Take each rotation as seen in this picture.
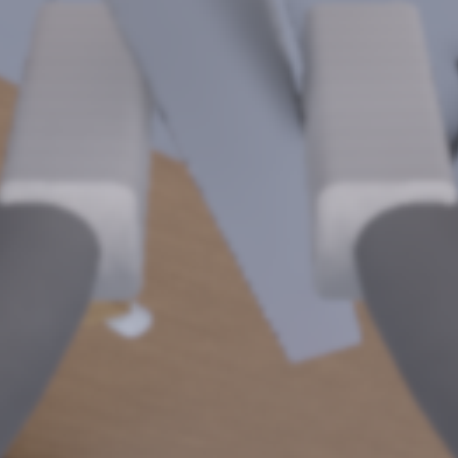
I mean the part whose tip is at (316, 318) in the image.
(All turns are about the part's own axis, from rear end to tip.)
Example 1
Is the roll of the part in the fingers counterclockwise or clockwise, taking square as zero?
counterclockwise
